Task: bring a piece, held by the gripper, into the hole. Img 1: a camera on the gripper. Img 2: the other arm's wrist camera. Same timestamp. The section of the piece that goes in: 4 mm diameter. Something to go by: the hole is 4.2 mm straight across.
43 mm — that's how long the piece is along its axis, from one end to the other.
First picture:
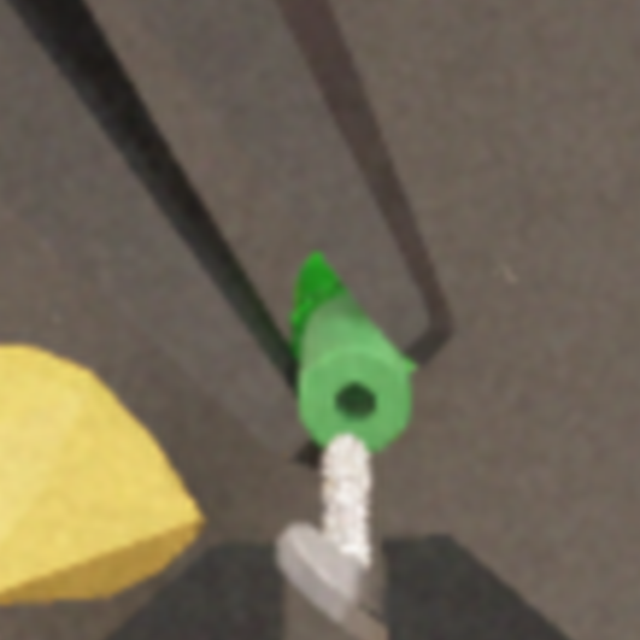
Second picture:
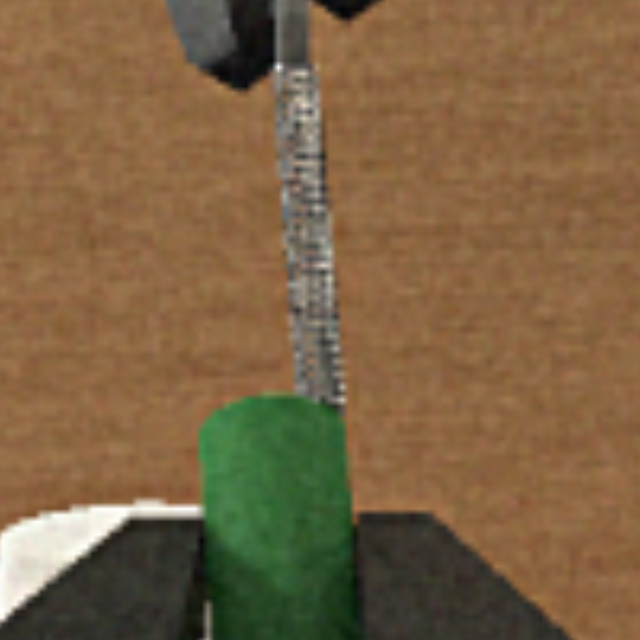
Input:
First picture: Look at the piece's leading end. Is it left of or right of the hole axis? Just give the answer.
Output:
left
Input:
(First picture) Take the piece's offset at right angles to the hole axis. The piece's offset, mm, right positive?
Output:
-1 mm
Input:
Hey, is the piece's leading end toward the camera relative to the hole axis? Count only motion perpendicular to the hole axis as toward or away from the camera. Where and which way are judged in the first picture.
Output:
no
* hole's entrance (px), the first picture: (355, 402)
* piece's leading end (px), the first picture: (346, 454)
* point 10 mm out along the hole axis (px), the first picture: (355, 431)
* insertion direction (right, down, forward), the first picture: [-0.04, -0.35, 0.94]
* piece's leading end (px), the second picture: (322, 415)
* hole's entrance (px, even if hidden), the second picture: (271, 428)
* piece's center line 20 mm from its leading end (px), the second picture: (305, 202)
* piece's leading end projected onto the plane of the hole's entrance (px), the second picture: (324, 441)
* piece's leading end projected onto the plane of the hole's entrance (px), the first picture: (346, 448)
